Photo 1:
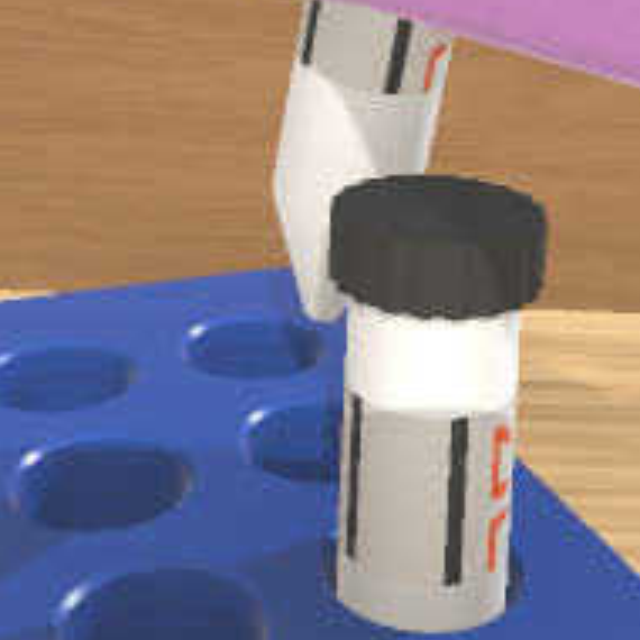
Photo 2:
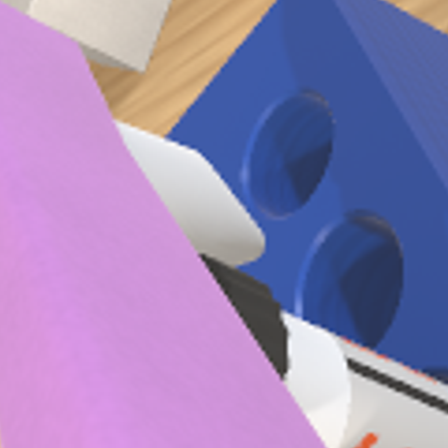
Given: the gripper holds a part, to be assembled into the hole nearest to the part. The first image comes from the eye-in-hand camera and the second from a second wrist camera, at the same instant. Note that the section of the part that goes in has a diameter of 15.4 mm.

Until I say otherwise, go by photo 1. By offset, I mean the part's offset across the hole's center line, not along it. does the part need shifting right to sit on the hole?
yes
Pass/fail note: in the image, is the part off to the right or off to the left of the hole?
Off to the left
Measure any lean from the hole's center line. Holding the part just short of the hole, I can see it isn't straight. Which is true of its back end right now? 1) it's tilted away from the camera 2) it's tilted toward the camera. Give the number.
2
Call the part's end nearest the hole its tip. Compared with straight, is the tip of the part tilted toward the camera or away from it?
The tip is tilted 11° away from the camera.
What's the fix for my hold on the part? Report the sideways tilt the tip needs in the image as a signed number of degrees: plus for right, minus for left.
8°
